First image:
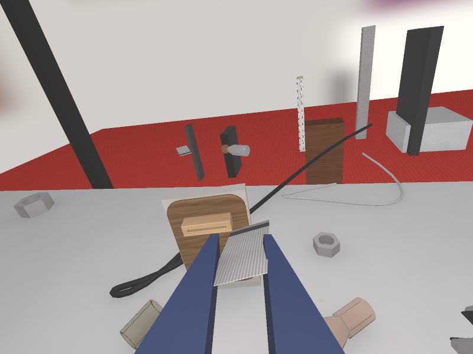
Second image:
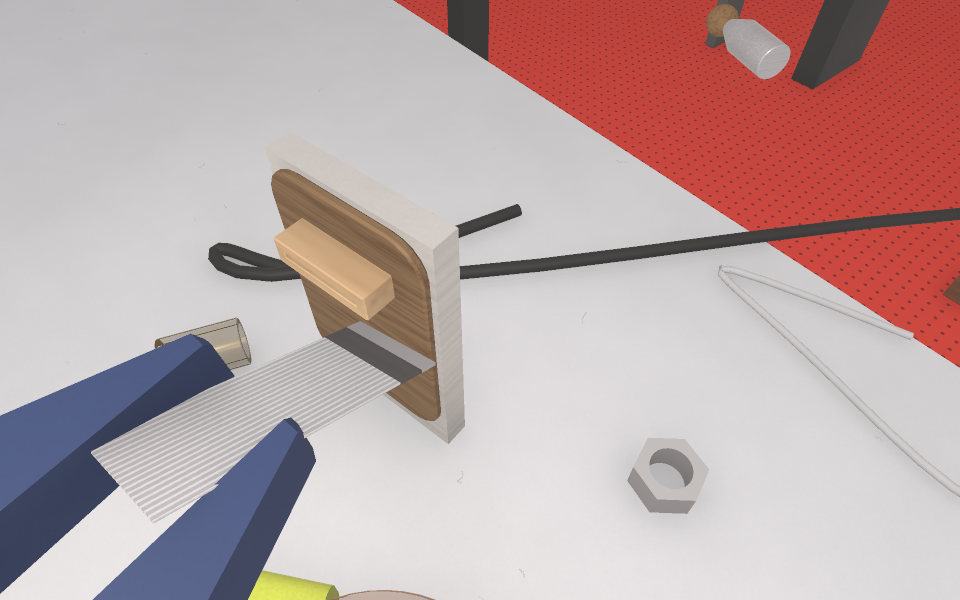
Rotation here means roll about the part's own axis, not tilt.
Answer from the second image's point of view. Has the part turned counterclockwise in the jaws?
yes
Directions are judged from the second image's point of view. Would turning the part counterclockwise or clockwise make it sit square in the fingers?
clockwise
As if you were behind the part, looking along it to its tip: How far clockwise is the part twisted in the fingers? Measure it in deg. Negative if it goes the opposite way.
-20
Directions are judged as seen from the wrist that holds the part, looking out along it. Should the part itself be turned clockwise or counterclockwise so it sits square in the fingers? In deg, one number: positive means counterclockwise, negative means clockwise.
-20
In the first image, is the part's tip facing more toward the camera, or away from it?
away
